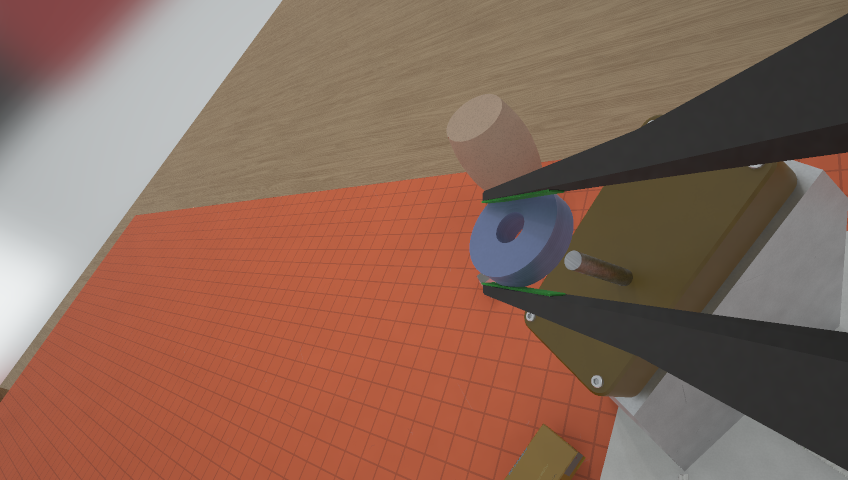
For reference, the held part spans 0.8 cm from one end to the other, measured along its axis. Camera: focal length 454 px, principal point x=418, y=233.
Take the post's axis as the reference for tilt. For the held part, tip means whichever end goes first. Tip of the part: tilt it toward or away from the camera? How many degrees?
Away, 4°
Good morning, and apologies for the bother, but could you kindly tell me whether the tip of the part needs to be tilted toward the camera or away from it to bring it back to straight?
Away
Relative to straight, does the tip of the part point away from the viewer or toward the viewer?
toward
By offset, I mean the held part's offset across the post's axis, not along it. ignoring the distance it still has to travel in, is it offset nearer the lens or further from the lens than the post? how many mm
nearer the lens, 5.3 mm
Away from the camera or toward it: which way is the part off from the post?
toward
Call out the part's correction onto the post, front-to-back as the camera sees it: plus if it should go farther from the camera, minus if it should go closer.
+5.3 mm
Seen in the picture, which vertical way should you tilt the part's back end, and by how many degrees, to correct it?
Down, 13°
